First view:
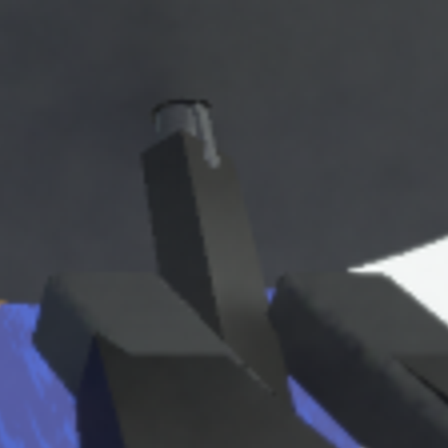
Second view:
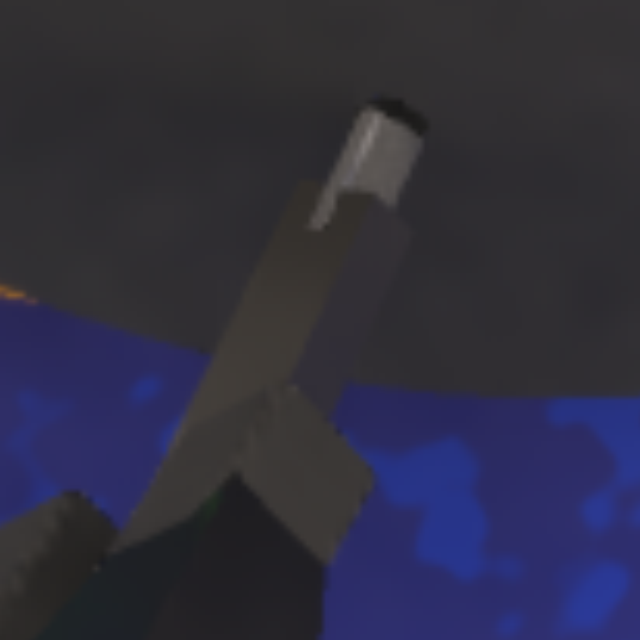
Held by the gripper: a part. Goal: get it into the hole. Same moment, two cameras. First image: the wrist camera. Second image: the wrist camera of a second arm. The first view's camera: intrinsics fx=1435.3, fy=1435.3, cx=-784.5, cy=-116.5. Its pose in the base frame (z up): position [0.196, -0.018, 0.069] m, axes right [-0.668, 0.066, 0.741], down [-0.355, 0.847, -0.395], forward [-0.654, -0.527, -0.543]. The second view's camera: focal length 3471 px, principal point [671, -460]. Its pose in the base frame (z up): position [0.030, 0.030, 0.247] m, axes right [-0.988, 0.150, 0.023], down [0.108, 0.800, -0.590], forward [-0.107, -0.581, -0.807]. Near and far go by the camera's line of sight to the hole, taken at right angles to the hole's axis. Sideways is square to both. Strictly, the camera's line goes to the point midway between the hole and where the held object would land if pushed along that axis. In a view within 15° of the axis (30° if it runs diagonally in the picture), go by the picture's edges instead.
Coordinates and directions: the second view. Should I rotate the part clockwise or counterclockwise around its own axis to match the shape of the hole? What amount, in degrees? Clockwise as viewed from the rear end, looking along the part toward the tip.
27 degrees clockwise
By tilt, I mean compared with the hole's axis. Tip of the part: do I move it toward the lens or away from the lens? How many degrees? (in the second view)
Away from the lens, 7°
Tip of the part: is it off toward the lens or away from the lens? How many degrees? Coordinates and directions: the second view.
Toward the lens, 7°
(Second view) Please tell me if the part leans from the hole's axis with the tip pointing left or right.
Right
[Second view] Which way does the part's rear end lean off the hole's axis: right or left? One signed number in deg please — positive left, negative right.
+13
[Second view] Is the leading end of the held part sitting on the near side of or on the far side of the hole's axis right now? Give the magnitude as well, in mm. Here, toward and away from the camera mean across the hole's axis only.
0.0 mm
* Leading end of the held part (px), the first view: [178, 118]
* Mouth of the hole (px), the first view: [175, 112]
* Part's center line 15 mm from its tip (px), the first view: [201, 232]
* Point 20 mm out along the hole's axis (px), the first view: [249, 293]
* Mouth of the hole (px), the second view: [391, 120]
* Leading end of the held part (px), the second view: [392, 130]
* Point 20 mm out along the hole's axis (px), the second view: [326, 429]
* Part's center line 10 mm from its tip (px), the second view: [323, 276]
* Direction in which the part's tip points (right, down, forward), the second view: [0.37, -0.80, 0.48]
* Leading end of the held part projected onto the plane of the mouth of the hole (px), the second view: [394, 120]
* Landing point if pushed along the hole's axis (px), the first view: [176, 113]
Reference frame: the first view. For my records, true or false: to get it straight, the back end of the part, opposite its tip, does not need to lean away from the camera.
False
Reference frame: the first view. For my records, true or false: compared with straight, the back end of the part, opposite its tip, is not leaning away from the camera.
True
